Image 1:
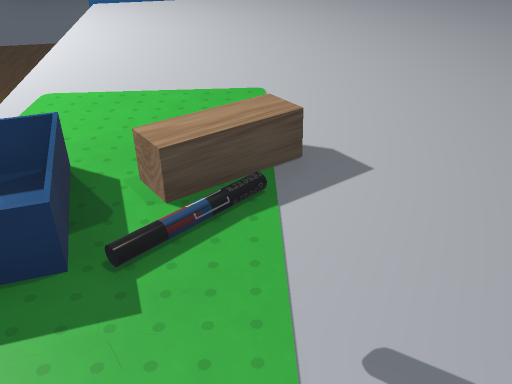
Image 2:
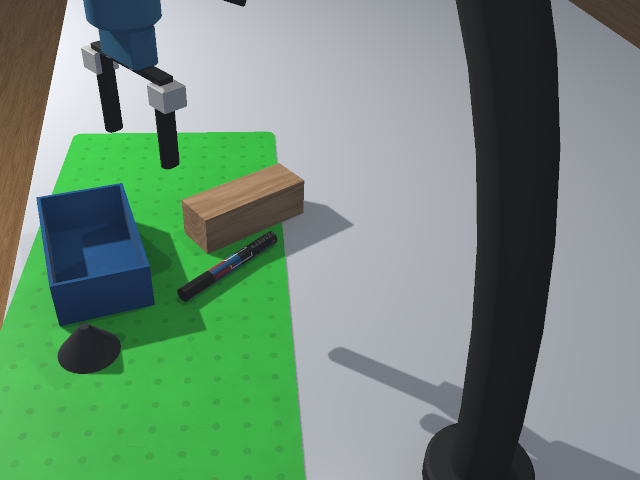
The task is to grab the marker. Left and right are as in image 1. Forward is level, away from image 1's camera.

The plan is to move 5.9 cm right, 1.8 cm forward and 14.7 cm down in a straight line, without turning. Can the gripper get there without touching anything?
Yes.
